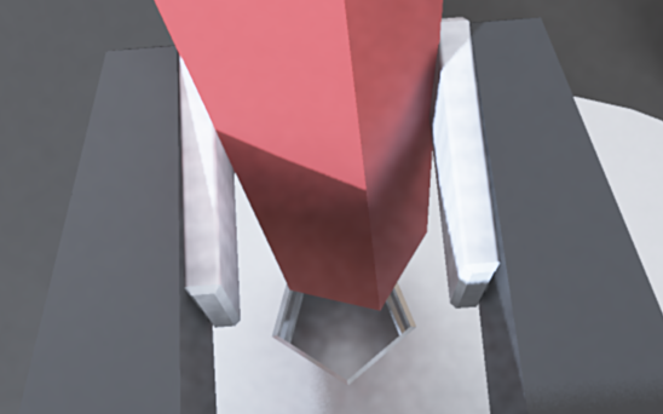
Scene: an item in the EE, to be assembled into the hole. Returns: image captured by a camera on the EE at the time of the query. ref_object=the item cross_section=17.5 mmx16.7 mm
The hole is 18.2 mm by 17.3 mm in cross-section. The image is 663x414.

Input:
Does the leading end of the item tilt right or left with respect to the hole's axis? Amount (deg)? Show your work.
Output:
Leading end at [349, 239]
50 mm back along its center line: [316, 65]
If it were straight, that would be at [341, 70]
The difference has a component of 25.4 px left
At about 13.32 px/mm, that's 25.4 / 13.32 = 1.9 mm
Its rear end leans asin(1.9 / 50) = 2° that way, so its leading end points right
=> Right, 2 degrees

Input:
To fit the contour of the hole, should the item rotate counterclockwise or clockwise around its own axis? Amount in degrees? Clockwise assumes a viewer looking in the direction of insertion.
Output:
Clockwise, 19 degrees

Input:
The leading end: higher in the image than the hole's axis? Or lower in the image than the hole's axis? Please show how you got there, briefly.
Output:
Leading end at [349, 239], hole at [342, 308]
Gap along the axis ≈ 22.2 mm
Pushed straight in, it lands at [351, 280]
Its miss has a component of 28.2 px up in the image
Scale that way ≈ 7.25 px/mm
Offset = 28.2 / 7.25 = 3.9 mm
=> Higher

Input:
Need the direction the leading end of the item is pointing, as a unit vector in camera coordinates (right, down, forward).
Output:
[0.06, 0.35, 0.93]
